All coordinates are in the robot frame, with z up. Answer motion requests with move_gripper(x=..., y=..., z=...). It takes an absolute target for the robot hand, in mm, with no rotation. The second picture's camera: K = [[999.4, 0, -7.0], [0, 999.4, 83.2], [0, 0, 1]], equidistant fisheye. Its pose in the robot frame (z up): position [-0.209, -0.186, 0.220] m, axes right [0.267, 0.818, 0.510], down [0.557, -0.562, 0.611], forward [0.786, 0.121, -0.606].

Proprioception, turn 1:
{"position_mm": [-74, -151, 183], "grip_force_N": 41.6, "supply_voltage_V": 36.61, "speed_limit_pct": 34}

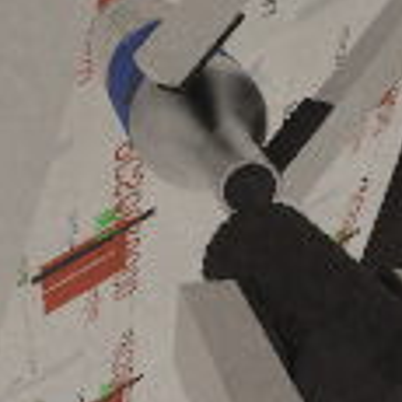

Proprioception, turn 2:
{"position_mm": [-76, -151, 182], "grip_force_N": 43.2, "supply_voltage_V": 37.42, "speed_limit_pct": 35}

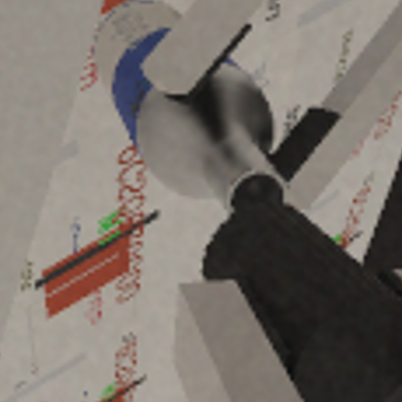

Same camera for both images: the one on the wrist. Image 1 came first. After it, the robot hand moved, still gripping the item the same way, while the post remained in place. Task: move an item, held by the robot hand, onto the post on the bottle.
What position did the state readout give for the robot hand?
[-76, -151, 182]
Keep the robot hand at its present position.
move_gripper(x=-76, y=-151, z=182)
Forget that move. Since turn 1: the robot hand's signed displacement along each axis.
[-2, 0, -1]
